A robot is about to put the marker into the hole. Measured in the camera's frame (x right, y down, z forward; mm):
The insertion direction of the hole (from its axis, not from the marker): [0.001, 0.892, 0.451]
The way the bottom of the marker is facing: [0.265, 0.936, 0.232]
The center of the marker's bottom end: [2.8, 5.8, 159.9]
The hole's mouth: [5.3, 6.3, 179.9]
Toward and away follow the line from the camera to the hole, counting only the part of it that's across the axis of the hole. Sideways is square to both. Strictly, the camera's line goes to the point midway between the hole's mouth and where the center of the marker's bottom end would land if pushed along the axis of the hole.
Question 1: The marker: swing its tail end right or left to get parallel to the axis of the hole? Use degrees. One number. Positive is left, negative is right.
-15.6
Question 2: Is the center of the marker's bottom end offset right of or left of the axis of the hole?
Left
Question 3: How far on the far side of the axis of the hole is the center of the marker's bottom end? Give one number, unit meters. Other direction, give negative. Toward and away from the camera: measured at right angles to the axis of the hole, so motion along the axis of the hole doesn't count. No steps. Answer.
-0.0177
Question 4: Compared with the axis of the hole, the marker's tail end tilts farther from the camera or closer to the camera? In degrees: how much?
Farther, 12.5 degrees
